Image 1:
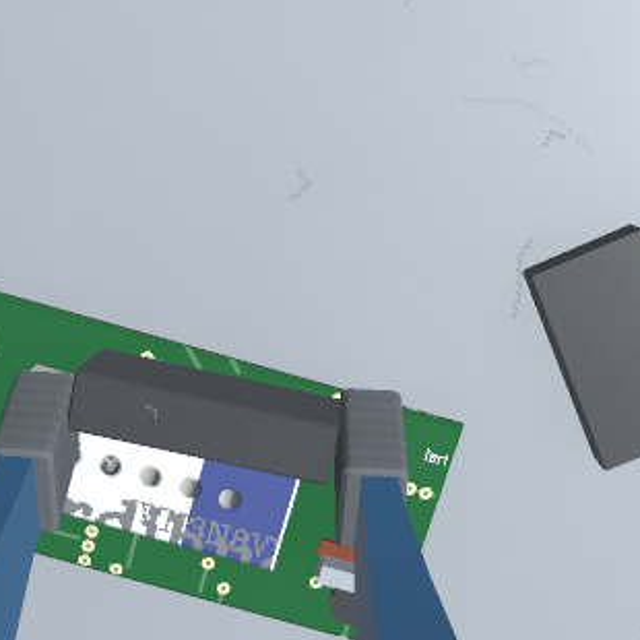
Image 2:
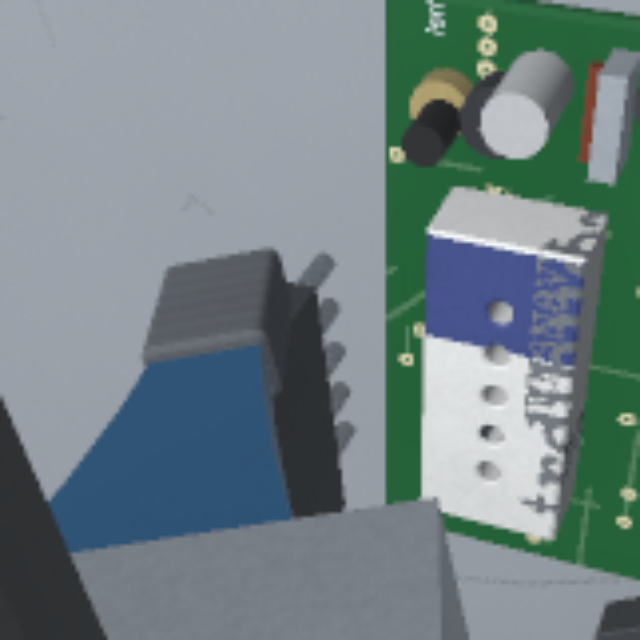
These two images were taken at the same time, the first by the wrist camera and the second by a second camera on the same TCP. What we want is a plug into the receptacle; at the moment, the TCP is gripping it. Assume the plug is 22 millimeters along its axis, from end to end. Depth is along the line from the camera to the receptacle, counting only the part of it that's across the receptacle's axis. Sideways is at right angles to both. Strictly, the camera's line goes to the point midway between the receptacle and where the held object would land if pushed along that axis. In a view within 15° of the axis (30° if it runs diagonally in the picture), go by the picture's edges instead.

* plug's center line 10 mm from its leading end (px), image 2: (293, 411)
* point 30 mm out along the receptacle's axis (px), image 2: (390, 601)
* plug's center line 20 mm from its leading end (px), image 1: (203, 424)

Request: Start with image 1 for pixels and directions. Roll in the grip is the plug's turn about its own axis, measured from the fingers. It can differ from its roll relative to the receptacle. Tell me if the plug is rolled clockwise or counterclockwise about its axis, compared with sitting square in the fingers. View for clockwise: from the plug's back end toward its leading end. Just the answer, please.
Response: clockwise
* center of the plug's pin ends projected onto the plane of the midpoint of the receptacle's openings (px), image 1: (227, 377)

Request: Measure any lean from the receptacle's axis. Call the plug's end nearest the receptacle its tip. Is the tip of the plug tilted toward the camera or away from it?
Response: away

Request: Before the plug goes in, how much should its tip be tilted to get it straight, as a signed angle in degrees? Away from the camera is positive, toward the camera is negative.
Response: -2°
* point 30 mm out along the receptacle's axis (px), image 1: (109, 567)

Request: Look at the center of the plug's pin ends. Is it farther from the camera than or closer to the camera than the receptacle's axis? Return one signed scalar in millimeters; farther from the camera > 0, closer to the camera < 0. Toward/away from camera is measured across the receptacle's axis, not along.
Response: -15

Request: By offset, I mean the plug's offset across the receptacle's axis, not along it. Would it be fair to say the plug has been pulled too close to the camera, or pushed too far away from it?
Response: pulled
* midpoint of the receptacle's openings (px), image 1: (149, 477)

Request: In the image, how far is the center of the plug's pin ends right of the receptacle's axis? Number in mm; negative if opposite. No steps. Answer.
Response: 4

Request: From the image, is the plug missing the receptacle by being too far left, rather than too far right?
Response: No
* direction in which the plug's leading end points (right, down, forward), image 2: [0.40, -0.66, 0.64]
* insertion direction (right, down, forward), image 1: [0.04, -0.29, 0.96]
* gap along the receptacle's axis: 5 mm
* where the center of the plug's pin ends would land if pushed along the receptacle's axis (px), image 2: (356, 319)
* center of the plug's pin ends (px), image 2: (336, 349)
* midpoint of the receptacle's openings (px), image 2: (493, 397)

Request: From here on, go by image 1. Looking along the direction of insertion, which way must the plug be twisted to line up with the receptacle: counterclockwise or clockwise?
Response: clockwise

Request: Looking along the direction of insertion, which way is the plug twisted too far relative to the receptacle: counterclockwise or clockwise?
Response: counterclockwise

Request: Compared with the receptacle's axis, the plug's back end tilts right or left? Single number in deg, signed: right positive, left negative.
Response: -2

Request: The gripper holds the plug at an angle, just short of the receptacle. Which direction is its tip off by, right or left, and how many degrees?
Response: Right, 2 degrees
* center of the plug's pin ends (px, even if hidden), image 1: (224, 387)

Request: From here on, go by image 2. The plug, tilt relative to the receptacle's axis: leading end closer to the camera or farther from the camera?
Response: closer
